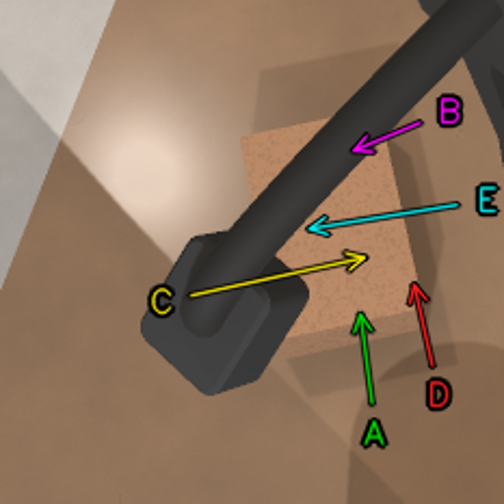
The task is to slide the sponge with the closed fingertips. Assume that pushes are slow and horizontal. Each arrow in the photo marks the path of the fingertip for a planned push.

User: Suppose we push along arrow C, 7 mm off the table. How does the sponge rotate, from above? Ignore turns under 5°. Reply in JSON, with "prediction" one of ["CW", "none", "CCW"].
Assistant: {"prediction": "CCW"}

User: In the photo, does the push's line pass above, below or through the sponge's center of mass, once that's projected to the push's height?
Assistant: Below it

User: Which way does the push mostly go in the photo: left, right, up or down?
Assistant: right

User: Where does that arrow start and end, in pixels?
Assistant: From [190, 295] to [364, 257]
